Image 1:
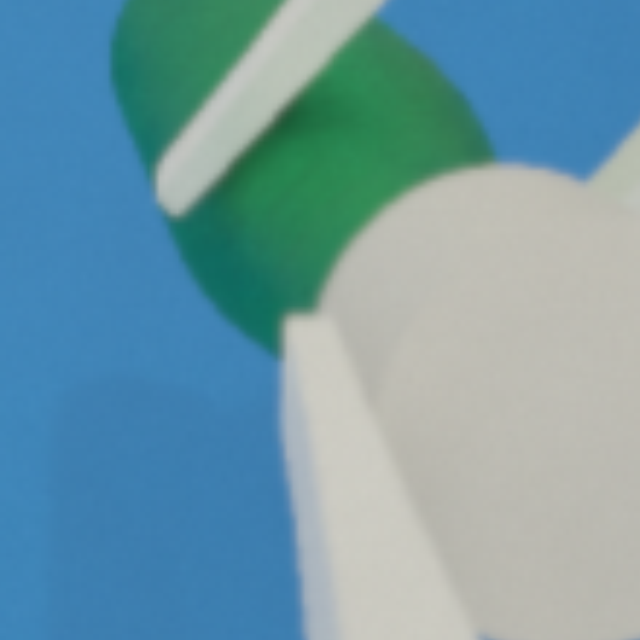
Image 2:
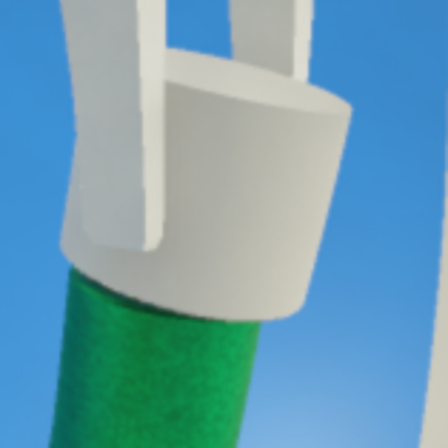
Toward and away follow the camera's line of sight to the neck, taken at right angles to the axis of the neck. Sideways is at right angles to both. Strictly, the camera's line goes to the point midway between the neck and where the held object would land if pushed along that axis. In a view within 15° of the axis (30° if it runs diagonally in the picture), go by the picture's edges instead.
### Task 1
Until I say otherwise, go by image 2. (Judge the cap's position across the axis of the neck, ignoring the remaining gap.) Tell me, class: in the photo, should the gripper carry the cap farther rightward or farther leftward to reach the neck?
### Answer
It should carry it farther leftward.
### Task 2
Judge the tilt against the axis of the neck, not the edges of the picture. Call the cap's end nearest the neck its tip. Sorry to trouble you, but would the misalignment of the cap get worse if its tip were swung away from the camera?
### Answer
Yes
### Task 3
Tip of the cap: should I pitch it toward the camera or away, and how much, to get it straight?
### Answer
Toward, 2.7°
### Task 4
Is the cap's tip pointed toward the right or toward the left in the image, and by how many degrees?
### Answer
Toward the left, 4.3°
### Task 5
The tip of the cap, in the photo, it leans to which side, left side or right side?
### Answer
left
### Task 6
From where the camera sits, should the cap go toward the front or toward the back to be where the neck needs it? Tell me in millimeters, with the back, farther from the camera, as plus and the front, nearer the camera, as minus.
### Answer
+2.1 mm
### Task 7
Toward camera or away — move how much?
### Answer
2.1 mm away from the camera.
